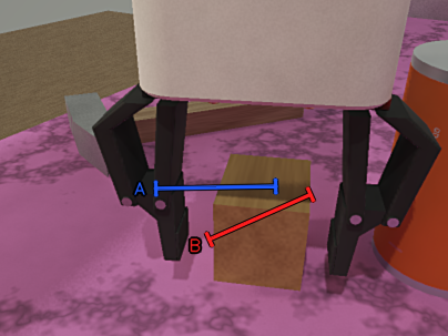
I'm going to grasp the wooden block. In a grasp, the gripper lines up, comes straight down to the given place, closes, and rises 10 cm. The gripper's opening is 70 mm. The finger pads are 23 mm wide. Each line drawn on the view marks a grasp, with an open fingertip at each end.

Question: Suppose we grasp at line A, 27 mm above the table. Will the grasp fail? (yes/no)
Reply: yes
